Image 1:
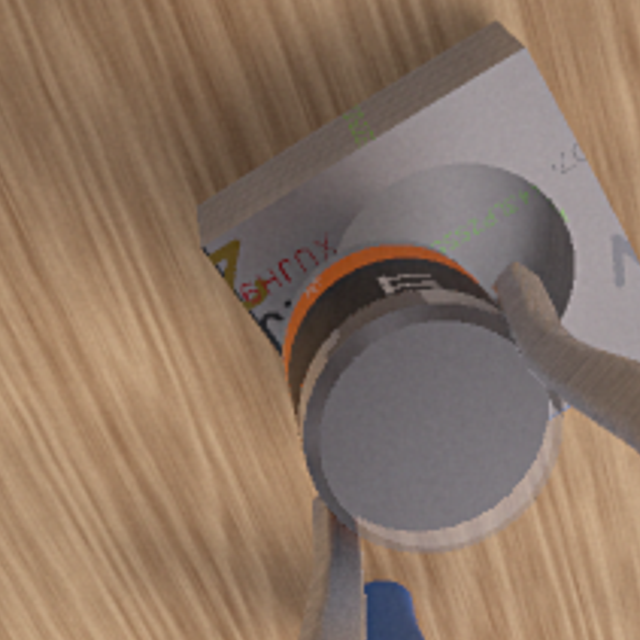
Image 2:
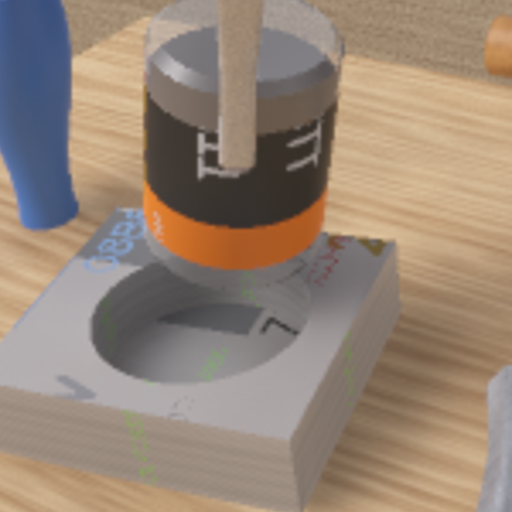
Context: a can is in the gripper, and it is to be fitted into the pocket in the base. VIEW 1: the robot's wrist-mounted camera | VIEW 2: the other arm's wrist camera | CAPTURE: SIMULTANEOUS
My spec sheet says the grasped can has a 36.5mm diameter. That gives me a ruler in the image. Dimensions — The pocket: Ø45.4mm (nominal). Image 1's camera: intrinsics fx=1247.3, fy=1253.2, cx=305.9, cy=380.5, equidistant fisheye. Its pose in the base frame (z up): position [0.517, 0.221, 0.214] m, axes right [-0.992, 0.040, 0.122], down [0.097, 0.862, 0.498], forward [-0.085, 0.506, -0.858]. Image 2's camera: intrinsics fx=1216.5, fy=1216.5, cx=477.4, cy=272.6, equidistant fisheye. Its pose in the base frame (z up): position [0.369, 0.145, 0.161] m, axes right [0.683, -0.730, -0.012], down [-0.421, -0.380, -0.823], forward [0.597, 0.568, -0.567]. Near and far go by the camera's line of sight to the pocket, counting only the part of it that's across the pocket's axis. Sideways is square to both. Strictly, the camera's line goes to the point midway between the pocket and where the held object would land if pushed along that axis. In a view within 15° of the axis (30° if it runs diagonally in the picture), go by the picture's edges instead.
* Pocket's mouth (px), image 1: [454, 282]
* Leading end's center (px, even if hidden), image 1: [387, 340]
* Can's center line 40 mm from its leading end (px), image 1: [426, 416]
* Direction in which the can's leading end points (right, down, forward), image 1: [-0.08, -0.30, 0.95]
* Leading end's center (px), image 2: [232, 235]
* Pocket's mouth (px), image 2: [199, 312]
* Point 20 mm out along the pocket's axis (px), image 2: [185, 227]
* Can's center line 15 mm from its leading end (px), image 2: [236, 178]
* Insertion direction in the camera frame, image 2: [0.01, 0.82, 0.57]
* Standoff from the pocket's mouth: 9.2 mm
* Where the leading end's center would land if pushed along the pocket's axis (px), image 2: [238, 272]
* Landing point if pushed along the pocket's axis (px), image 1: [377, 316]
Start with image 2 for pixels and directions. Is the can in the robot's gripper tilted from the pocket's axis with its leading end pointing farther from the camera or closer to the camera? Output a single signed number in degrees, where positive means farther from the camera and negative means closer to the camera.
10.1
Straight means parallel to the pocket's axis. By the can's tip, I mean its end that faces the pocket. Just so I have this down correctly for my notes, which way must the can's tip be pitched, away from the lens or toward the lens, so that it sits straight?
Toward
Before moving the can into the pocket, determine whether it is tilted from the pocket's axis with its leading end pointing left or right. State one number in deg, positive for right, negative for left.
-8.2
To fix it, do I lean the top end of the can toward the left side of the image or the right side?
Left side
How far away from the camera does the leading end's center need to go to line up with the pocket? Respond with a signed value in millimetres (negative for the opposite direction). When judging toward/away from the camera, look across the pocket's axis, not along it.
-11.9
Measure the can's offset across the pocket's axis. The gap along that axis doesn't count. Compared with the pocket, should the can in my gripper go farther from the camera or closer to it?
It should go closer to the camera.
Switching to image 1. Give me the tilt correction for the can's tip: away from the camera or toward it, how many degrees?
Toward the camera, 12.6°
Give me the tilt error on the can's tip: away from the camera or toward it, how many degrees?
Away from the camera, 12.6°
